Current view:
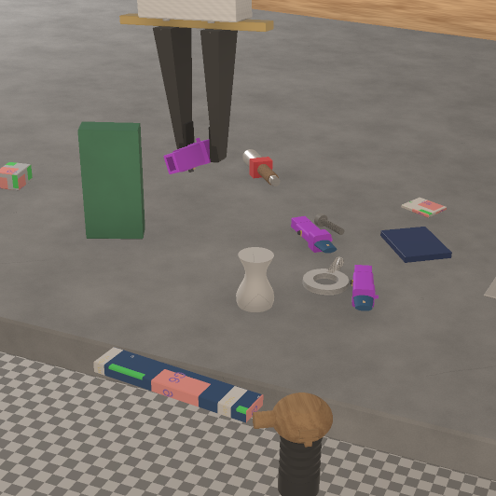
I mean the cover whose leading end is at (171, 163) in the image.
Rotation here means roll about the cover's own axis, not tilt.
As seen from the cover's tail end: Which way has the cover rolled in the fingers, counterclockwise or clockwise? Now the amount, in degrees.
clockwise, 18°
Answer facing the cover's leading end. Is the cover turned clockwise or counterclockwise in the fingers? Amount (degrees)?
counterclockwise, 18°
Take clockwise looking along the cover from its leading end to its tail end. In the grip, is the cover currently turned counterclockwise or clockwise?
counterclockwise
